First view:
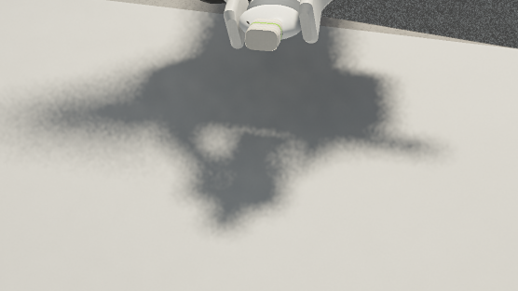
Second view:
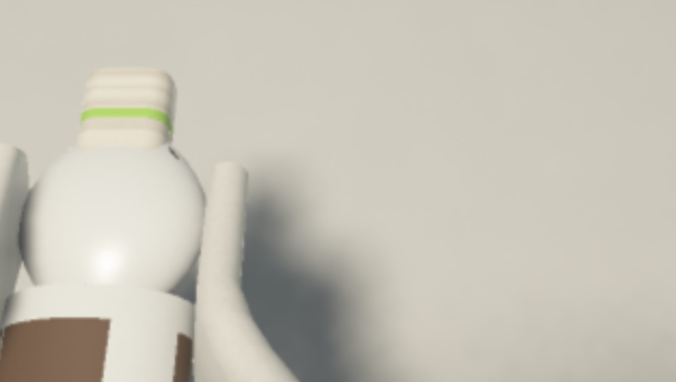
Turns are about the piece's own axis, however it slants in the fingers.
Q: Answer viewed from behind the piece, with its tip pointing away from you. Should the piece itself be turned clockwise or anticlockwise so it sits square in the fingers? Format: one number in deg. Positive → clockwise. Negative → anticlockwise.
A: 9
